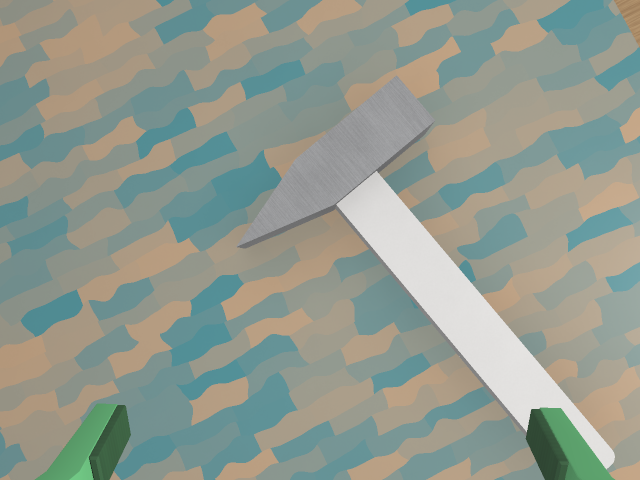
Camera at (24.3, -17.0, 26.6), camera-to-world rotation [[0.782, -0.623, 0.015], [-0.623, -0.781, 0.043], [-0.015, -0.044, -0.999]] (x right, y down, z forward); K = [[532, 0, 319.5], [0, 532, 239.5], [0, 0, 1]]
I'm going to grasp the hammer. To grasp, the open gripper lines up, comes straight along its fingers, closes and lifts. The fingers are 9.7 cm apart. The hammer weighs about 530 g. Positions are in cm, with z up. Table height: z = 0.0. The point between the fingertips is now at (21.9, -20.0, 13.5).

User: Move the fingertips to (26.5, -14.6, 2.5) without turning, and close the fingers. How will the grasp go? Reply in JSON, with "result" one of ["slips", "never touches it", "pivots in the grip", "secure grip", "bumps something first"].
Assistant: {"result": "slips"}
